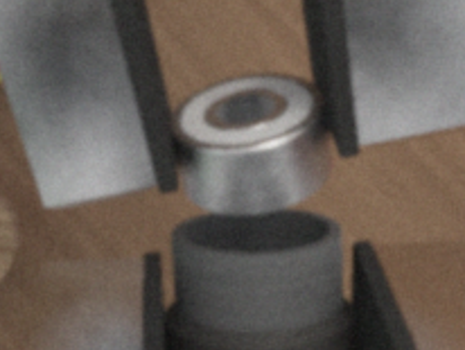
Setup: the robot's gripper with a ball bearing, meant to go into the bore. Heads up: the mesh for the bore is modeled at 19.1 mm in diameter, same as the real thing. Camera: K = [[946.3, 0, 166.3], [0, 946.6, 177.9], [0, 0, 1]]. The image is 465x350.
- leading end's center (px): (257, 170)
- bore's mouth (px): (255, 229)
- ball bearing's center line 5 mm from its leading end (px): (250, 134)
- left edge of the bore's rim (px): (182, 231)
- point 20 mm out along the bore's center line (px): (250, 75)
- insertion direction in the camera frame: [0.05, 0.97, 0.23]
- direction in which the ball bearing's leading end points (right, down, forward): [0.21, 0.83, 0.52]
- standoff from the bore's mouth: 9.2 mm
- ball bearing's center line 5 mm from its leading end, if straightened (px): (255, 129)
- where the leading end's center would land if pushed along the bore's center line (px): (259, 243)
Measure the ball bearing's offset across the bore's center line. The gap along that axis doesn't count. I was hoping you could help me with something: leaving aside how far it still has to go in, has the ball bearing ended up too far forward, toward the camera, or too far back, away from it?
forward
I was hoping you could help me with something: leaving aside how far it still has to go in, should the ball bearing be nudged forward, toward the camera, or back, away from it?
back
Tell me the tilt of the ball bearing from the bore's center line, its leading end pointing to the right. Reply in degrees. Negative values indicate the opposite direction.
7
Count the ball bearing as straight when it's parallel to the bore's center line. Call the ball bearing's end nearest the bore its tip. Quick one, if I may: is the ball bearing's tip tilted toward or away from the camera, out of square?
Away
